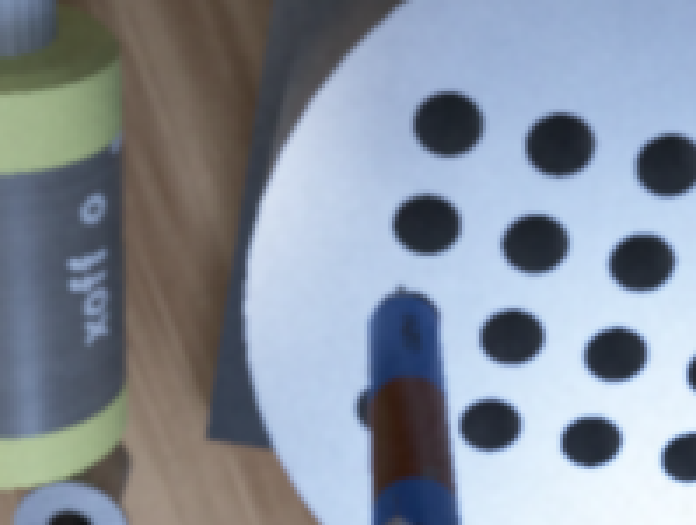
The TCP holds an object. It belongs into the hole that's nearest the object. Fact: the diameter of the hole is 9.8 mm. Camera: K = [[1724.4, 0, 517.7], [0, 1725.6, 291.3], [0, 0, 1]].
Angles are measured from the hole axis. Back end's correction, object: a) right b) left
b
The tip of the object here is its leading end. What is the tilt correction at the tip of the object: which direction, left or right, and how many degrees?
Right, 2.7°
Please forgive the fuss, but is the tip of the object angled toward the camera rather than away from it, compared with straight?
No
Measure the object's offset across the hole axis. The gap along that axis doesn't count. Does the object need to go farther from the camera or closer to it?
Closer to the camera, by 3.4 mm.
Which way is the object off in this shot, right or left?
It's off to the left.
